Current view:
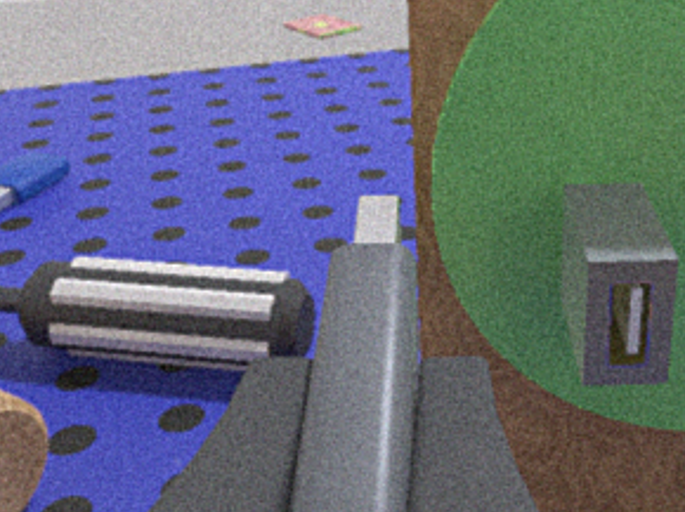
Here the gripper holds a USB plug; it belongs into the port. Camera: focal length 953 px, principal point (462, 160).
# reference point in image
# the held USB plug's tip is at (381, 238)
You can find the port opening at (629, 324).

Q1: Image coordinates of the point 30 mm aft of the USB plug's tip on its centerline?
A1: (365, 436)
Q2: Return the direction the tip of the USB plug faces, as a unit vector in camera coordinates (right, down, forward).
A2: [-0.02, -0.51, 0.86]
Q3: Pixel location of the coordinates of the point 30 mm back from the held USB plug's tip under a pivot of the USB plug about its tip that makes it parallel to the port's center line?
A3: (366, 405)
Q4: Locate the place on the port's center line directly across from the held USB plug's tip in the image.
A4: (637, 349)
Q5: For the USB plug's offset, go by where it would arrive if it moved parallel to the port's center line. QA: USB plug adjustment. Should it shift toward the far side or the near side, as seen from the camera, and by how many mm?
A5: Far side, 20.5 mm
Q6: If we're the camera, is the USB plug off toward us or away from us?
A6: toward us
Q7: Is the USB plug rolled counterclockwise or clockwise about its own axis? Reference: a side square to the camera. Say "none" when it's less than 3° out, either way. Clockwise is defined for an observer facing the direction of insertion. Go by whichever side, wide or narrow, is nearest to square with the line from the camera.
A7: counterclockwise
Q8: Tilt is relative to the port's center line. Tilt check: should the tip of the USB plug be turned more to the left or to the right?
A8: left
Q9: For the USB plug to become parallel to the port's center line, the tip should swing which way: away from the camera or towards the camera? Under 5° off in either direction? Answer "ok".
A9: away
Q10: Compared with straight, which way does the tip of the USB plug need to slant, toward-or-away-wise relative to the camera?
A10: Away from the camera
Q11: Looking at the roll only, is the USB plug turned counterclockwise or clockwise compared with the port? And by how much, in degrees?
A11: 0°
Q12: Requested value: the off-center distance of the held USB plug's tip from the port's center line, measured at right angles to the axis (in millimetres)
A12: 34.6 mm
